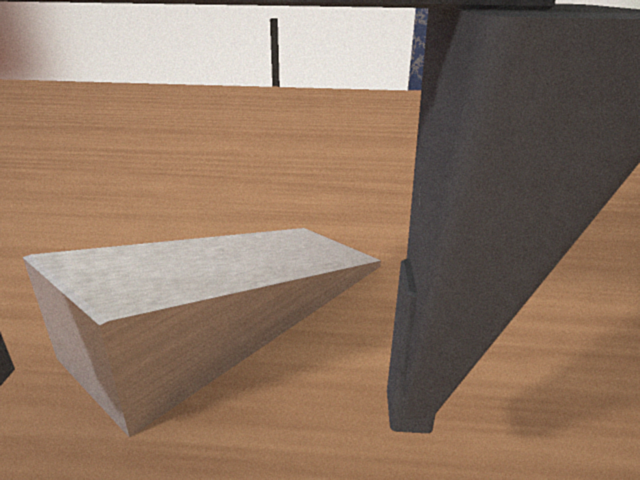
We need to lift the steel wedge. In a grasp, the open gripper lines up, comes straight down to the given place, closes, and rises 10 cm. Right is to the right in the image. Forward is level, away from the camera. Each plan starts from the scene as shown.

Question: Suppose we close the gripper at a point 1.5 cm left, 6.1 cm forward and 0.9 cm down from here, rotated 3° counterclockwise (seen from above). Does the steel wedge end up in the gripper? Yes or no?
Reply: No

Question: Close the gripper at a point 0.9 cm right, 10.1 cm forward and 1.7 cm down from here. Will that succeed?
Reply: No.

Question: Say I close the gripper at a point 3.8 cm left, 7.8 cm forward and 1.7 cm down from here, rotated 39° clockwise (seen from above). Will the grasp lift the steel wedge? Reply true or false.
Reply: false

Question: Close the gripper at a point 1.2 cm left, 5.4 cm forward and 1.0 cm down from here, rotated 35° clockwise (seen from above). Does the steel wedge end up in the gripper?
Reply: Yes.

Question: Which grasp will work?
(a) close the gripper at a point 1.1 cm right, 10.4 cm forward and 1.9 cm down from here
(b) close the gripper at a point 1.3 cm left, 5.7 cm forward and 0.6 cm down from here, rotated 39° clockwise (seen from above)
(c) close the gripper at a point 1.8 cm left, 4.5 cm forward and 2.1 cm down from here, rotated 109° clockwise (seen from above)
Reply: (b)

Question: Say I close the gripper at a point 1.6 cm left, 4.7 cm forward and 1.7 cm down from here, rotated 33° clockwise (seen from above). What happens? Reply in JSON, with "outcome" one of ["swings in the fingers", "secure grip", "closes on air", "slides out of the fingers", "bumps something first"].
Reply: {"outcome": "secure grip"}
